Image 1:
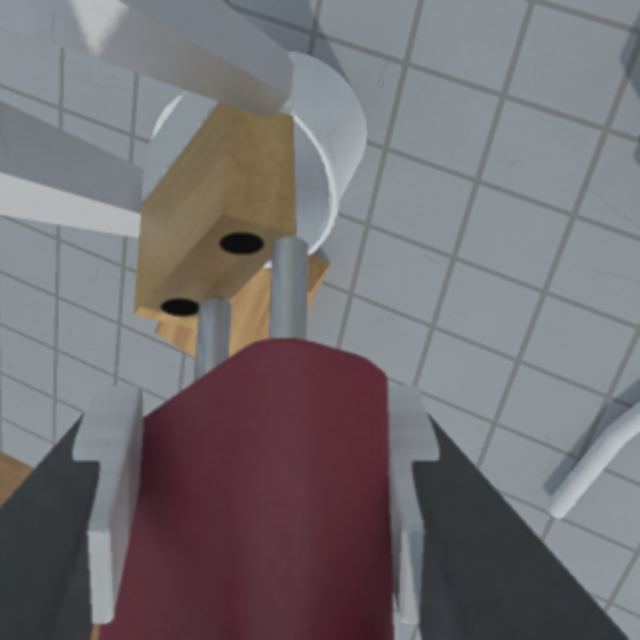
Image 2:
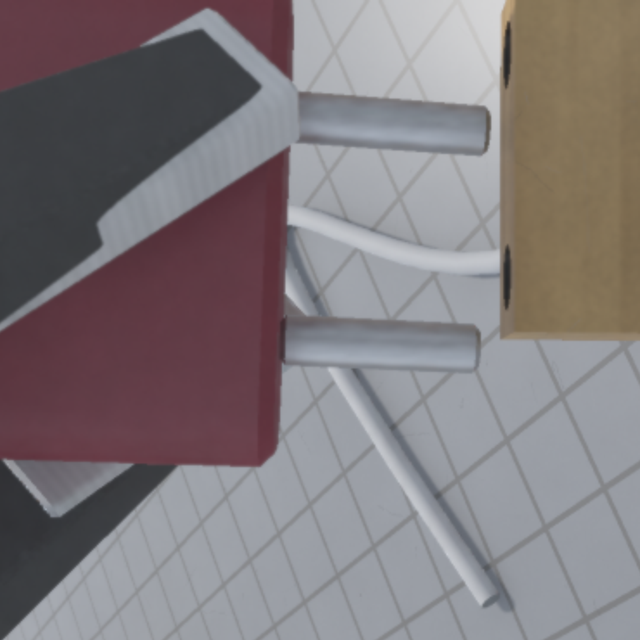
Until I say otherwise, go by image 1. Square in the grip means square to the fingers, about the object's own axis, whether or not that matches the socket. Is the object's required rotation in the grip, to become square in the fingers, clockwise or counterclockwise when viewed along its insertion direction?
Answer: Counterclockwise
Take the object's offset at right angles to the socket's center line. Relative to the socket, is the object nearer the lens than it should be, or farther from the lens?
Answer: Nearer
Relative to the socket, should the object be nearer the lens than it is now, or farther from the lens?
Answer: Farther
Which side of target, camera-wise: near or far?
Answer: Near.
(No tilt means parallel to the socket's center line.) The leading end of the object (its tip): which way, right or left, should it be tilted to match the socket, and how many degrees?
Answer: Left, 2°
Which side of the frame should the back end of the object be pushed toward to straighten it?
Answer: Right
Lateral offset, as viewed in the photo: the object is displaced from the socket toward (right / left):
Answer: Right
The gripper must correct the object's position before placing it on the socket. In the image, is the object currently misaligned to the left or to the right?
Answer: To the right
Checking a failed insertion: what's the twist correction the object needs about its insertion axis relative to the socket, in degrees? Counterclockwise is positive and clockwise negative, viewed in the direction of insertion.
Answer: 3°
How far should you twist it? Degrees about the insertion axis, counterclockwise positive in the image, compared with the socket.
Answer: +3
